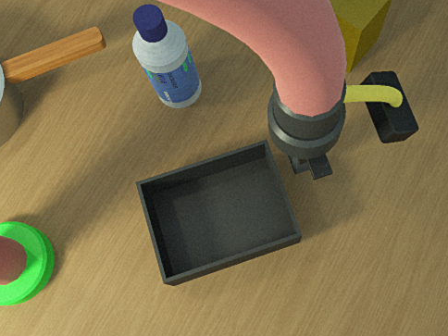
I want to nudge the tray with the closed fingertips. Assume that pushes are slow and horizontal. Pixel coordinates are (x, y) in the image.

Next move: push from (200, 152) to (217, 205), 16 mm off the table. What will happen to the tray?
It slides along with almost no turn.
